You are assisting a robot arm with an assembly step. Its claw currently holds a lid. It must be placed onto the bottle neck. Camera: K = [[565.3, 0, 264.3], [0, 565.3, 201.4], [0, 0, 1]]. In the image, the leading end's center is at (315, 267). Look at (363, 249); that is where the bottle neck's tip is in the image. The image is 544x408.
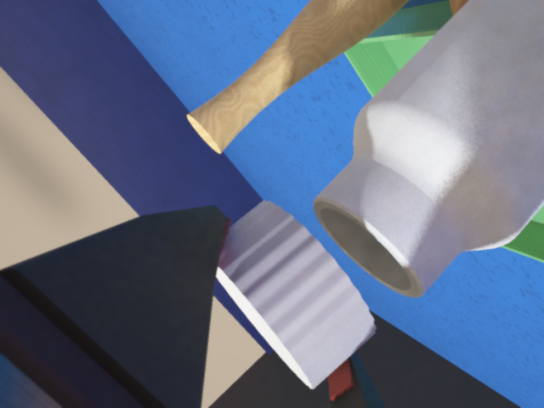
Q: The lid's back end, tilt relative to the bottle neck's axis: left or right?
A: Left
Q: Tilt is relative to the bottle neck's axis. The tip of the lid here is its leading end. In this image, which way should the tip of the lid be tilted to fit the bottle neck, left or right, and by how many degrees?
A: Left, 6 degrees
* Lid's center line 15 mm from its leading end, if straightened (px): (279, 306)
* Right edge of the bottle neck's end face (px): (415, 297)
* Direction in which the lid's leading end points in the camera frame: [0.77, -0.61, 0.20]
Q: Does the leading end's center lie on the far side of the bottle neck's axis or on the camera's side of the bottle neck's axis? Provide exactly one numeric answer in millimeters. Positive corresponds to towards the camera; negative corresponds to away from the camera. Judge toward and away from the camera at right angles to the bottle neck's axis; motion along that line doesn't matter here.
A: 3
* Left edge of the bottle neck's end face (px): (313, 204)
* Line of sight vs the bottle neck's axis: 75°
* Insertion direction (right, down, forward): [0.69, -0.70, 0.19]
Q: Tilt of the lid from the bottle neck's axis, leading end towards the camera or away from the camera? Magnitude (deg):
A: 2° away
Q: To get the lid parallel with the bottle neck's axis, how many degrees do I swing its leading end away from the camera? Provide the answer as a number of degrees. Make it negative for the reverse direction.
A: -2
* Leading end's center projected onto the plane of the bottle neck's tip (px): (348, 232)
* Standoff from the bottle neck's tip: 14 mm
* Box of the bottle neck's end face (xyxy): [313, 201, 418, 297]
